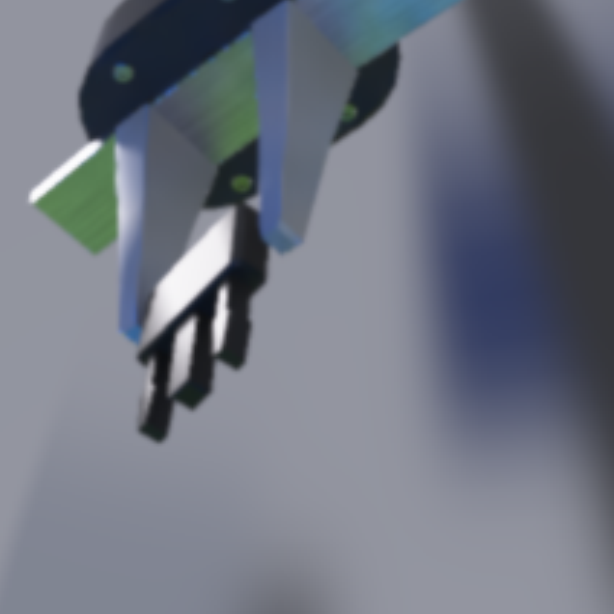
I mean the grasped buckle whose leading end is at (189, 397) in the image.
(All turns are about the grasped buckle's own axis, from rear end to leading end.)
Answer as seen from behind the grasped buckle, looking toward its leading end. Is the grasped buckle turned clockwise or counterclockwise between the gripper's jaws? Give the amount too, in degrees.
Clockwise, 10°
